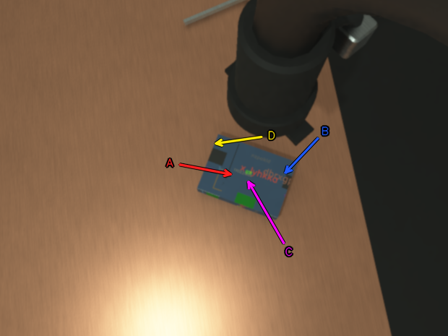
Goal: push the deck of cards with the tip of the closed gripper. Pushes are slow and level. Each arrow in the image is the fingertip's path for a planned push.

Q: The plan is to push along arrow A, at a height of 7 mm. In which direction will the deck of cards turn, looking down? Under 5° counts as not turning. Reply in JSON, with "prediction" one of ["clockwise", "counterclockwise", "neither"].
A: {"prediction": "neither"}
